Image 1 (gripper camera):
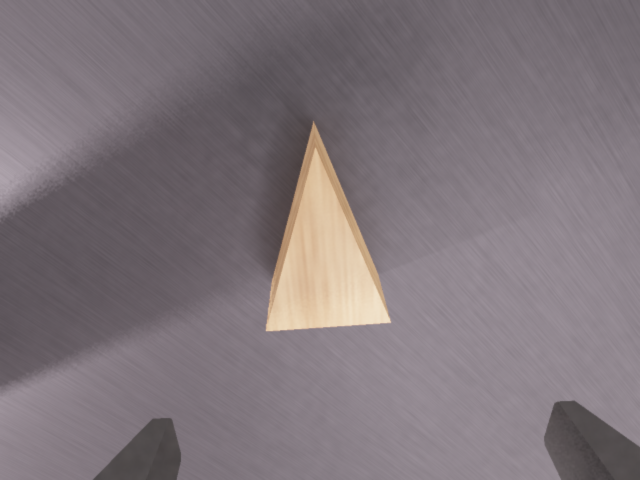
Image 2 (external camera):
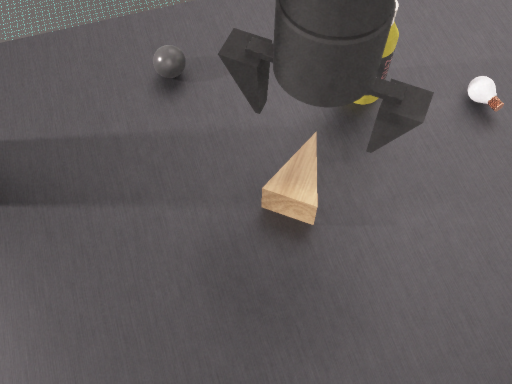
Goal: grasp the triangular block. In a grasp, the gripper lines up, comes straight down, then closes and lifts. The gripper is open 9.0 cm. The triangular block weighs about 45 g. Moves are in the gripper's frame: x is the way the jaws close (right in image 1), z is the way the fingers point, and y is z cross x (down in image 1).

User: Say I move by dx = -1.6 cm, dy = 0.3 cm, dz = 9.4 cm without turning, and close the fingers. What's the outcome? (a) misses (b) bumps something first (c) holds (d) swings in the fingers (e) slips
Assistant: c

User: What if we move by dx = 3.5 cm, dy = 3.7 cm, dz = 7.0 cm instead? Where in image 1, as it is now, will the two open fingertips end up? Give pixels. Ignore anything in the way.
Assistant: (318, 350) and (532, 341)

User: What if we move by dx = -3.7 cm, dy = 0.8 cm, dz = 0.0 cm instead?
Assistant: (33, 465) and (395, 449)

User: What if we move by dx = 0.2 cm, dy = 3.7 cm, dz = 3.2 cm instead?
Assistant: (225, 430) and (488, 419)

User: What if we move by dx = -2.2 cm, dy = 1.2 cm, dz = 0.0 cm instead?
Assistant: (97, 472) and (452, 457)

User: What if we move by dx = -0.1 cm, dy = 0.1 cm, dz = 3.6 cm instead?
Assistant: (203, 340) and (489, 328)

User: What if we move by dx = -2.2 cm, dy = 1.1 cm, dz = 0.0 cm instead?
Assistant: (97, 469) and (454, 453)
